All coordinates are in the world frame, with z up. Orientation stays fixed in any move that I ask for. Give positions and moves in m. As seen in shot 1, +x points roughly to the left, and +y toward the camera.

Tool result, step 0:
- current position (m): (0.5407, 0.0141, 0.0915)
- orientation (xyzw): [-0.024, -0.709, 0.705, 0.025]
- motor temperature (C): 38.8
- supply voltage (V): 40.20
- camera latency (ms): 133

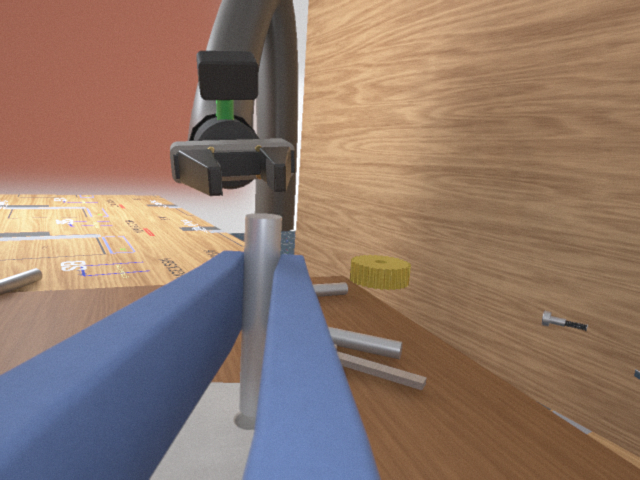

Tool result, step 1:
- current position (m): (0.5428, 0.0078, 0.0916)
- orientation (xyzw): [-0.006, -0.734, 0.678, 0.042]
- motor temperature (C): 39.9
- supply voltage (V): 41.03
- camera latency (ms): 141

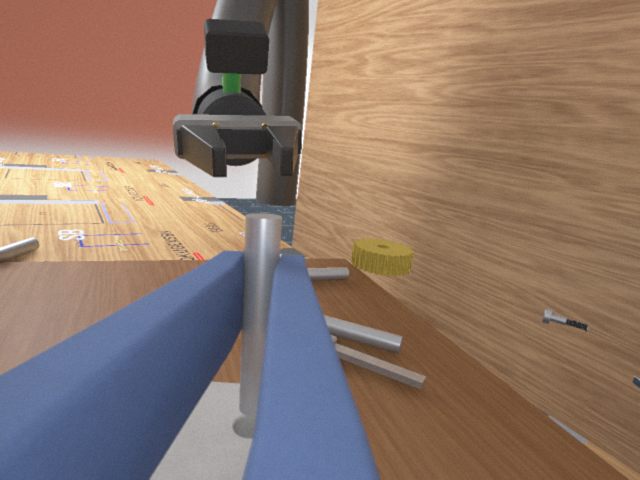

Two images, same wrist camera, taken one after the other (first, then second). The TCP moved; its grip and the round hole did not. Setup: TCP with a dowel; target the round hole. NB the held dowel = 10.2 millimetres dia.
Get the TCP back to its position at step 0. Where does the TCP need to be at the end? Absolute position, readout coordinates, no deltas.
(0.5407, 0.0141, 0.0915)
